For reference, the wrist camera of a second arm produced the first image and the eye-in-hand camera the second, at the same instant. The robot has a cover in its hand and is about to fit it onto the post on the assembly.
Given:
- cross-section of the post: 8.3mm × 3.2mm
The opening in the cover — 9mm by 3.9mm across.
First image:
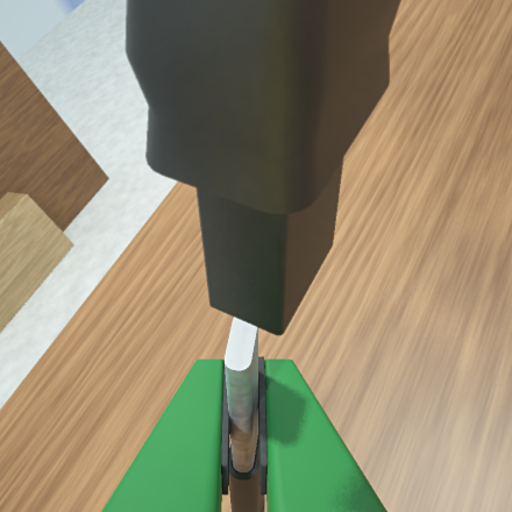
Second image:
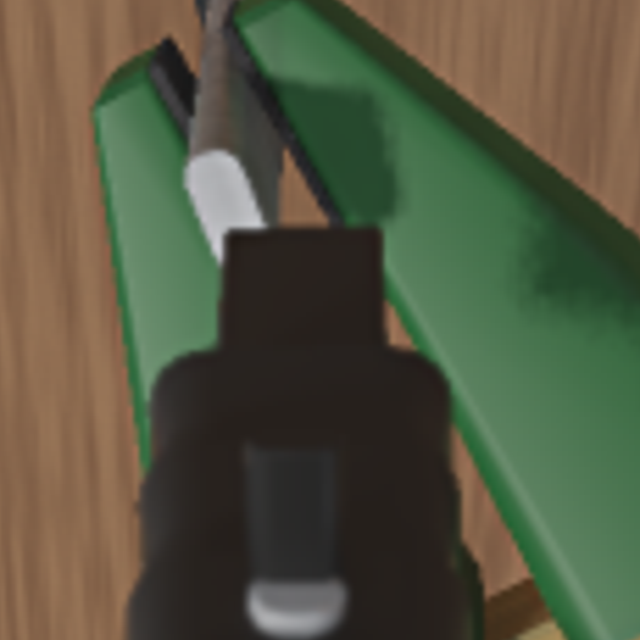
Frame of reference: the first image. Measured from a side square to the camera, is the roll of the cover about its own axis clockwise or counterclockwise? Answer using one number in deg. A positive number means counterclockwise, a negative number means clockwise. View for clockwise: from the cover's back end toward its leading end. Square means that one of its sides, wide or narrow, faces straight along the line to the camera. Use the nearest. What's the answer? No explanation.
-25
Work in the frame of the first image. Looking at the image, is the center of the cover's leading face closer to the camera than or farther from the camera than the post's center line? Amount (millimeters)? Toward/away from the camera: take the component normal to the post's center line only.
closer, 2.2 mm
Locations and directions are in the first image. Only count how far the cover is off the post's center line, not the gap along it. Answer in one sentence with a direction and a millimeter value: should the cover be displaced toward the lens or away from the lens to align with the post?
It should be displaced 2.2 mm away from the lens.
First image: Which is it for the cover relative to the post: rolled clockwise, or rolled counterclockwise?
clockwise
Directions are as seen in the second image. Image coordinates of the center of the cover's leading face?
(305, 342)
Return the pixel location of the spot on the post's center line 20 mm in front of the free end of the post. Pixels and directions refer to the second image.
(216, 385)
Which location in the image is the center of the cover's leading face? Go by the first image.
(273, 273)
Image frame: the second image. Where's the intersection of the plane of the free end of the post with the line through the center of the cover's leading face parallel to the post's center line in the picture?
(308, 224)
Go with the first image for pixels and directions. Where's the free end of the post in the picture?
(241, 339)
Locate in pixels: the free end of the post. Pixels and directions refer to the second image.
(231, 220)
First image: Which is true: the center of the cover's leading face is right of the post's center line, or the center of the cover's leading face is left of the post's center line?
right
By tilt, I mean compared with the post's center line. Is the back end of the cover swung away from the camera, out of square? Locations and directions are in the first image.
No
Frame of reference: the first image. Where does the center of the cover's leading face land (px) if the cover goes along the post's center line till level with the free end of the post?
(272, 355)
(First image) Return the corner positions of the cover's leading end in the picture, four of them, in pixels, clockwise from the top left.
(267, 219), (334, 244), (281, 339), (207, 306)
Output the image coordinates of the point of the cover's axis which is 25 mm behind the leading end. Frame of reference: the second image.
(303, 616)
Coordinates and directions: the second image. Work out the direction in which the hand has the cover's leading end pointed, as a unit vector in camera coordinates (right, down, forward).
[0.02, -0.52, 0.85]
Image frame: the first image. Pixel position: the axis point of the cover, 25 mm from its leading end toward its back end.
(277, 49)
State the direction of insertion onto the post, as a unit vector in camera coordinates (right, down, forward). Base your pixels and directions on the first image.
[0.02, 0.74, 0.67]
